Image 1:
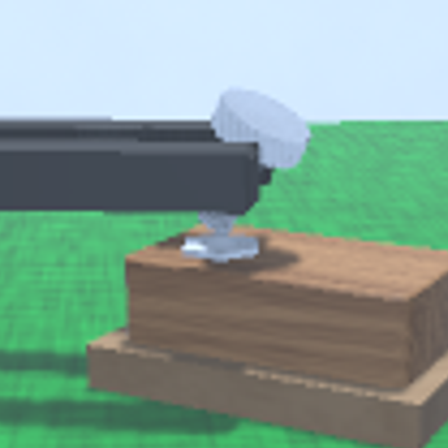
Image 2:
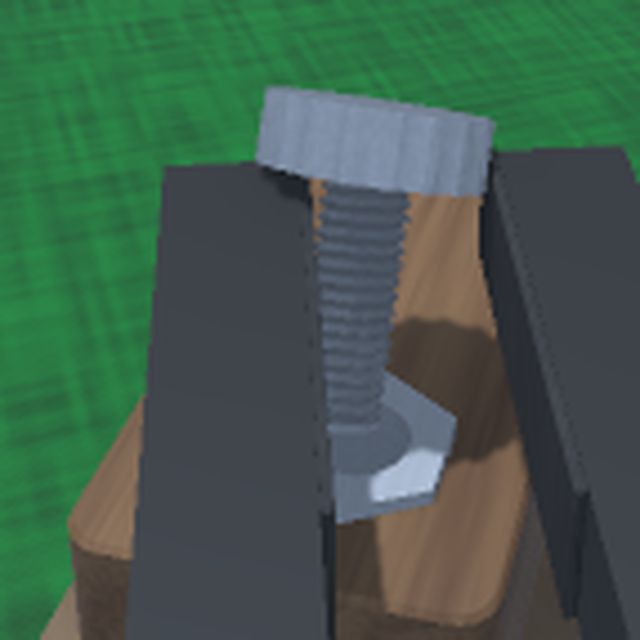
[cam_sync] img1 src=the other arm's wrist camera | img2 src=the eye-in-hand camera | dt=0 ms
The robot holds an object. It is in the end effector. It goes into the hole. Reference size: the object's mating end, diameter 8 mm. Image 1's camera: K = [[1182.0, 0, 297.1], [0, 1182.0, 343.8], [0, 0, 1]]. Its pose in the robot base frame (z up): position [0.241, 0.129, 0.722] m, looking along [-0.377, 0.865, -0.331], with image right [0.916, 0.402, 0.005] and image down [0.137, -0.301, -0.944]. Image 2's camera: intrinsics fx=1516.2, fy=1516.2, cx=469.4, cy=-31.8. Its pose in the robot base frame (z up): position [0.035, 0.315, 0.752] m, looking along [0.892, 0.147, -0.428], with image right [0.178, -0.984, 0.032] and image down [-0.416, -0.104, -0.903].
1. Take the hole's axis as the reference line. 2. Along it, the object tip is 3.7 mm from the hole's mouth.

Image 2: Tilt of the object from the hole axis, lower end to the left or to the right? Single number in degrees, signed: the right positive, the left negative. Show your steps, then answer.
Lower end at x=332, y=419
20 mm back along its center line: x=369, y=178
If it were straight, that would be at x=331, y=217
The difference has a component of 39.2 px to the right
At about 12.55 px/mm, that's 39.2 / 12.55 = 3.1 mm
Its upper end leans asin(3.1 / 20) = 9° that way, so its lower end points to the left
So: -9

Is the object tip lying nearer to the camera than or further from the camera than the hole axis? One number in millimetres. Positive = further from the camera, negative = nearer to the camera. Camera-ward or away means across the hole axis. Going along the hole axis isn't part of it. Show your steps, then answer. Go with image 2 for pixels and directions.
Image 2: lower end at x=332, y=419, hole at x=358, y=437
Image 1: lower end at x=214, y=222, hole at x=221, y=242
Let g be the gap along the axis, d the offset away from image 2's camera, and s the offset to the right in image 2
s ≈ -2.2 mm
In image 2 it looks 1.4 mm out along the axis: 0.74 g + 0.68 d + 0.01 s = 1.4
In image 1 it looks -1.3 mm across the axis (right is positive): 0.98 d - 0.22 s = -1.3
Solving: g = 3.6 mm, d = -1.8 mm
So: -1.8

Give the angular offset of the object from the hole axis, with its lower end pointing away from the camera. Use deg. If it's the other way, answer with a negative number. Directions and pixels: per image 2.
-28
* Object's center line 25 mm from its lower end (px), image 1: x=265, y=120
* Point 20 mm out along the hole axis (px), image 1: x=219, y=145
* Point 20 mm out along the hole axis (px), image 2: x=358, y=242
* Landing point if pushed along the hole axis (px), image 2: x=333, y=453
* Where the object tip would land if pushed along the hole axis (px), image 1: x=214, y=239

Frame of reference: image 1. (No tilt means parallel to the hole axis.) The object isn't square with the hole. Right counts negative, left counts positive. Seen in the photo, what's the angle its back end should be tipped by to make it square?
24°

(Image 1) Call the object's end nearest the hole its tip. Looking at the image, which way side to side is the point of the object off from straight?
Left
